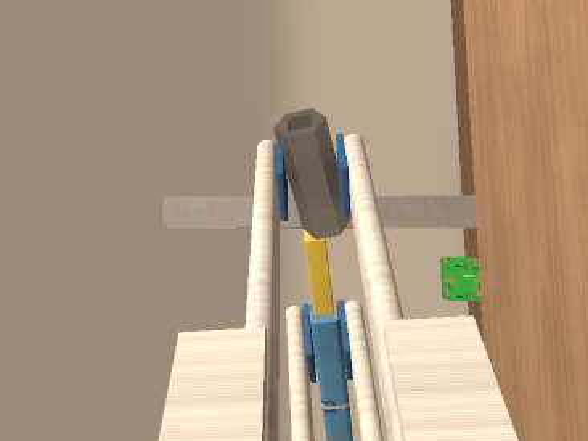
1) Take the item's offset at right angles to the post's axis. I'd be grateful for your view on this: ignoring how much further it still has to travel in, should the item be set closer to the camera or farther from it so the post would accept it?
farther
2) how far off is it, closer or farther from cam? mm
closer, 2.2 mm
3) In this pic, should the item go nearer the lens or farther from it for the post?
Farther
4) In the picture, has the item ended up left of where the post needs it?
No
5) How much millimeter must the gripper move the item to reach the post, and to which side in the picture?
4.1 mm to the left
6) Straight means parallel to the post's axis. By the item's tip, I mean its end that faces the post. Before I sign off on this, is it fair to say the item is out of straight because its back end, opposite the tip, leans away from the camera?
No
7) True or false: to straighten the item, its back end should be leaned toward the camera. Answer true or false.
false
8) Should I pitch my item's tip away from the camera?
No.
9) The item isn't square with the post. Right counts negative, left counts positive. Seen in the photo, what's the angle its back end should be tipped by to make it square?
-7°
